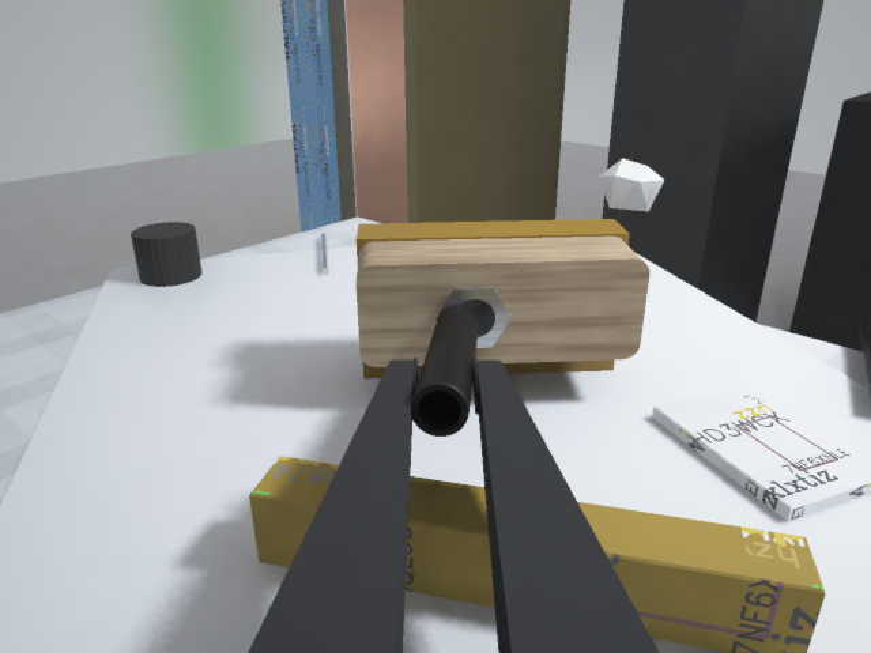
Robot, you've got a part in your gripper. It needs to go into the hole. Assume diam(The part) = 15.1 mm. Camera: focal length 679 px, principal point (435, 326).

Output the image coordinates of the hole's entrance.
(474, 319)

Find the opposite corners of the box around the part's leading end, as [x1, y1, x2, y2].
[437, 303, 478, 343]

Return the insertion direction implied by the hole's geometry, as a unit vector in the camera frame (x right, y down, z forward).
[-0.06, -0.42, 0.91]

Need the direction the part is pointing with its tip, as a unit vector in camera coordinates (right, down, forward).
[0.09, -0.29, 0.95]

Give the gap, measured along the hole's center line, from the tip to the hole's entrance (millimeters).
1.7

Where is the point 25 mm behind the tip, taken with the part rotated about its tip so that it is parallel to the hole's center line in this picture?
(464, 355)

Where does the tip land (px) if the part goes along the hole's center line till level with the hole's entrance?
(457, 322)

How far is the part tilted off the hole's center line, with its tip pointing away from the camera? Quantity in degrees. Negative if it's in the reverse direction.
9

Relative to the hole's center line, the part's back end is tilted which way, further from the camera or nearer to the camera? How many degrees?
9° nearer

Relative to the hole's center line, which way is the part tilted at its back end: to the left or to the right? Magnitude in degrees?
7° left

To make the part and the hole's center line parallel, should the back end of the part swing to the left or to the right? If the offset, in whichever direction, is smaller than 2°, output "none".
Right
